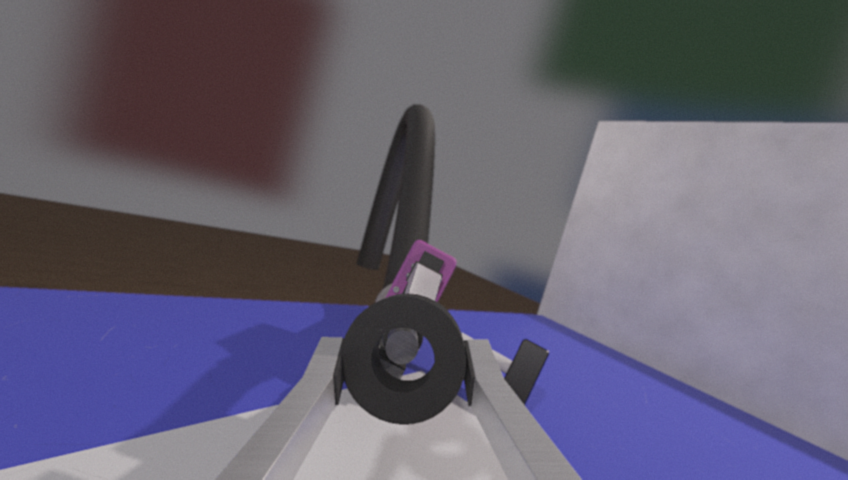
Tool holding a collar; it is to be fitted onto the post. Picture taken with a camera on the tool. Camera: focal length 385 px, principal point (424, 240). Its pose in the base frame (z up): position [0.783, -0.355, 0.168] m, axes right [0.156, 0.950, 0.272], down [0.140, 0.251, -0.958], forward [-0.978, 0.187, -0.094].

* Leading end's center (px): (407, 350)
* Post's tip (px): (402, 347)
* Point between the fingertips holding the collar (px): (405, 352)
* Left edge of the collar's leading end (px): (351, 349)
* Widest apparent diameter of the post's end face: 34 px
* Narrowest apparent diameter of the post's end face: 33 px
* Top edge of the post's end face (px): (402, 330)
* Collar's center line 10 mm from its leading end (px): (404, 356)
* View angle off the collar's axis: 14°
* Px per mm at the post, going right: 2.1
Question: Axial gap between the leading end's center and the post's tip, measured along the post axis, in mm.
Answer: Can't tell exactly from nearly end-on: roughly 0 to 18 mm. A side view would settle it.
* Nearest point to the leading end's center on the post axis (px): (402, 349)
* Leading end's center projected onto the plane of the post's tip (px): (407, 348)
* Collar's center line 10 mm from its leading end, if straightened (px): (407, 355)
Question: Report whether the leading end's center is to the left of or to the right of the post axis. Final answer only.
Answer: Right
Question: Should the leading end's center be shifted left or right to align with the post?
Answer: Left
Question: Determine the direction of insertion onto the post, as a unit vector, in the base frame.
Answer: [-0.97, 0.16, -0.17]
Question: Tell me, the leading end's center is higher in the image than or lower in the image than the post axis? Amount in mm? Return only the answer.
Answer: 0.6 mm lower
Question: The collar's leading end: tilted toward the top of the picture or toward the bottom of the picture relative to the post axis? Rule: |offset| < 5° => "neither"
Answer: neither
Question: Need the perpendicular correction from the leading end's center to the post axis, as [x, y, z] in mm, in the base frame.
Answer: [-0.4, -2.5, -0.1]
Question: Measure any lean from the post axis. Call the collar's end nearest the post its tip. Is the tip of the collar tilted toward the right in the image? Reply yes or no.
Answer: yes
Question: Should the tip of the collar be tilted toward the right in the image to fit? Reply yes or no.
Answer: no
